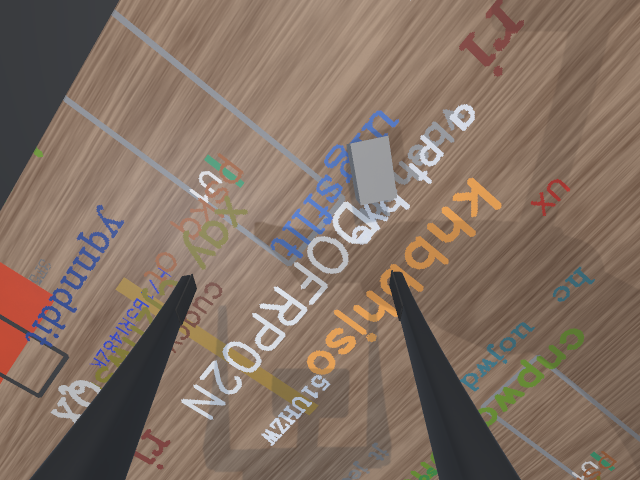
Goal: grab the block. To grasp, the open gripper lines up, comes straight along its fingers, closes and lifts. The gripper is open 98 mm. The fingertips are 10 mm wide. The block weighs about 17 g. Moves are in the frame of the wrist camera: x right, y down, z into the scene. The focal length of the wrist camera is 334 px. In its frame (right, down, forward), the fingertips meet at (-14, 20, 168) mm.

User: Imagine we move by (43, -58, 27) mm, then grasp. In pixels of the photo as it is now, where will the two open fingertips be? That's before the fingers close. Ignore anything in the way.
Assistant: (286, 176) and (454, 173)

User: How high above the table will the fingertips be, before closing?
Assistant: 22 mm

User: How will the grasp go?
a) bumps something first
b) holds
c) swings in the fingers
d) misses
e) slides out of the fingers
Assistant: b

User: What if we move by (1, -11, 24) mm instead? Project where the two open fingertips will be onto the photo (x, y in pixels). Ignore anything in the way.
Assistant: (212, 257) and (383, 254)

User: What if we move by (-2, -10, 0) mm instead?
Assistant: (190, 260) and (385, 257)
